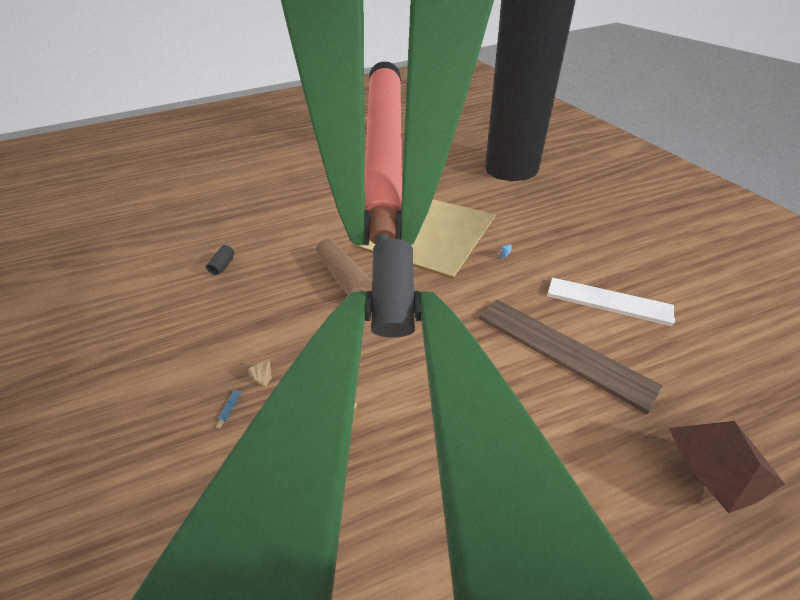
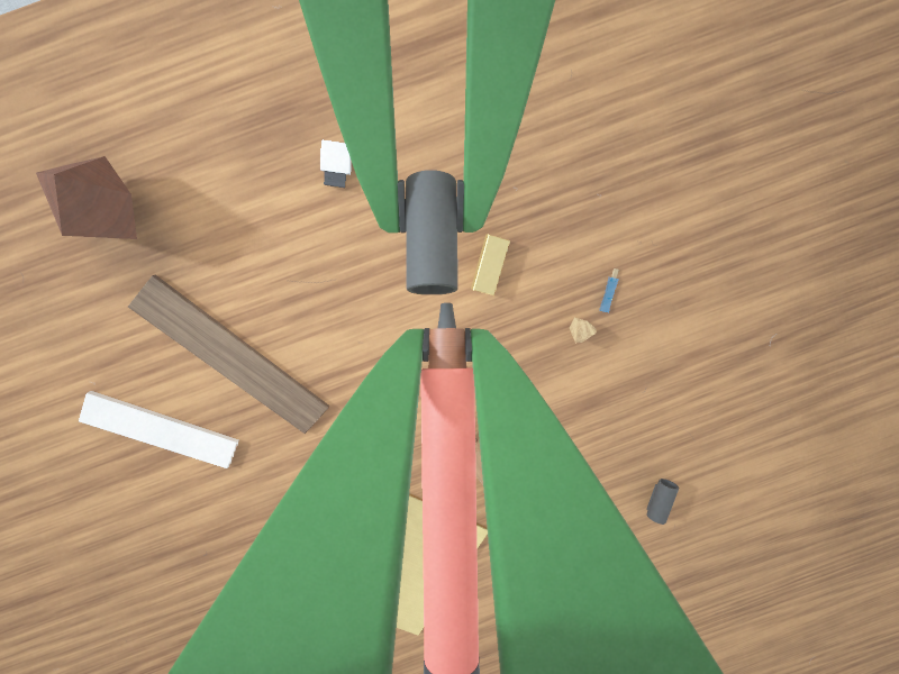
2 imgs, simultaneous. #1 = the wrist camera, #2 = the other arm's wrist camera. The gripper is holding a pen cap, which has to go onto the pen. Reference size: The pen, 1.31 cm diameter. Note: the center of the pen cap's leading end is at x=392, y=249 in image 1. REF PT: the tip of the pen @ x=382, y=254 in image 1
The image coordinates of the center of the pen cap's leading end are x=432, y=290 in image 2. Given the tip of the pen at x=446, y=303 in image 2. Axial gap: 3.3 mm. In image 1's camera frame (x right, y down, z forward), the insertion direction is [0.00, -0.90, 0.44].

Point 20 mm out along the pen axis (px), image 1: x=381, y=294
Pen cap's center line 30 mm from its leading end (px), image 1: x=392, y=316
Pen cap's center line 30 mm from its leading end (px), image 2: x=431, y=199
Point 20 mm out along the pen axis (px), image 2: x=445, y=245
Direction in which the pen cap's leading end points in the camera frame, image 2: [0.02, 1.00, -0.08]
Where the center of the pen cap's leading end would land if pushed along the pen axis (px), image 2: x=432, y=300
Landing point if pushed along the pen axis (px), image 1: x=392, y=242
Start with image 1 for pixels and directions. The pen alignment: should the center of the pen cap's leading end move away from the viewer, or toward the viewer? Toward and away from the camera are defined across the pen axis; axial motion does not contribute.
Away
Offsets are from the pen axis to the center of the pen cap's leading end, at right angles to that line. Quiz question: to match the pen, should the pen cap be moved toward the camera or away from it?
Away from it
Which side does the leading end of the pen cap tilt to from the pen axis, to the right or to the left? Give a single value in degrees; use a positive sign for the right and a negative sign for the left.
0
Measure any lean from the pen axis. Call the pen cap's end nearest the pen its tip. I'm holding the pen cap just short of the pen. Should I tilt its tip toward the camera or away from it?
Away from the camera.
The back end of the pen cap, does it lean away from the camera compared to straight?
Yes
